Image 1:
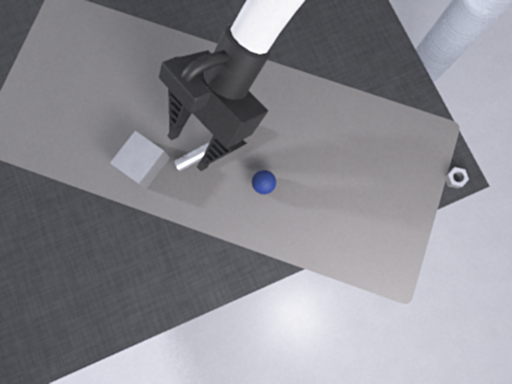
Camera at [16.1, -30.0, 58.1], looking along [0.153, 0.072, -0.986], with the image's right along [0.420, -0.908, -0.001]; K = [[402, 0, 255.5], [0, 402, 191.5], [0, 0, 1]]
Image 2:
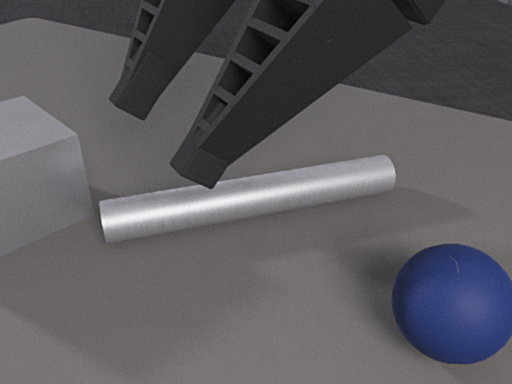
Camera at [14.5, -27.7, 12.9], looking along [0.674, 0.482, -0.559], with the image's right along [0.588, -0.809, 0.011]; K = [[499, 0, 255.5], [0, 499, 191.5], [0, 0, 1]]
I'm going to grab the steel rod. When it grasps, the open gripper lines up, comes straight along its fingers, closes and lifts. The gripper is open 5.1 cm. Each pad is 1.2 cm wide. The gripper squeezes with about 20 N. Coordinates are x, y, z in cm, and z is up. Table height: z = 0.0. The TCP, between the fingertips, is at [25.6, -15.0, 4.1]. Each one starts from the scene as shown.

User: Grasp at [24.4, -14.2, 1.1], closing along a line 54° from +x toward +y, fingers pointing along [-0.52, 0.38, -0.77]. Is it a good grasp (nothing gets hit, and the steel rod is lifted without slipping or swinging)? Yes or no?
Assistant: Yes

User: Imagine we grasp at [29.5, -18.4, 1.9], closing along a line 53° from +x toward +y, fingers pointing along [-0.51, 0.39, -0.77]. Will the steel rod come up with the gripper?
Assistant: No

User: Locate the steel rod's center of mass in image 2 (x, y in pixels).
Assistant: [255, 196]

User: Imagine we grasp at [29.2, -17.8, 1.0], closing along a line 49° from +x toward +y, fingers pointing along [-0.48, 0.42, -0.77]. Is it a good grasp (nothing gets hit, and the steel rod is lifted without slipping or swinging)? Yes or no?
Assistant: Yes

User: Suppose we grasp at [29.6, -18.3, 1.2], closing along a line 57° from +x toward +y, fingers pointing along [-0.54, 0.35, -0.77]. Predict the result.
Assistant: It's held firmly, and lifts cleanly.

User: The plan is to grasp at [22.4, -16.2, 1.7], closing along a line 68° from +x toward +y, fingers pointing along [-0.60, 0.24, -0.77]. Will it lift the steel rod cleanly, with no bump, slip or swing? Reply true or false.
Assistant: false

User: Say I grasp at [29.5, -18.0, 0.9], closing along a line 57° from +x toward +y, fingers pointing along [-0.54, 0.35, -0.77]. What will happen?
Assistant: It's held firmly, and lifts cleanly.

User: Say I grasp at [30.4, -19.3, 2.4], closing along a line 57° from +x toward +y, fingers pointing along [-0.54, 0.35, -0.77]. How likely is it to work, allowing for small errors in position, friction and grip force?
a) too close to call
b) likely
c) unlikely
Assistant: c

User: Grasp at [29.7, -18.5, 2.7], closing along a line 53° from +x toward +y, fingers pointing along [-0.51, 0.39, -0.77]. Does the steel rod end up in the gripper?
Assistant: No

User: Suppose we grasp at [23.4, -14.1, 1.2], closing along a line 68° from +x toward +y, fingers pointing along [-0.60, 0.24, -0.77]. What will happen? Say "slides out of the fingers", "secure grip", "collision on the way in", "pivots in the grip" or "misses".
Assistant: collision on the way in

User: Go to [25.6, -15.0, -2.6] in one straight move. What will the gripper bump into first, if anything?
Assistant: The table
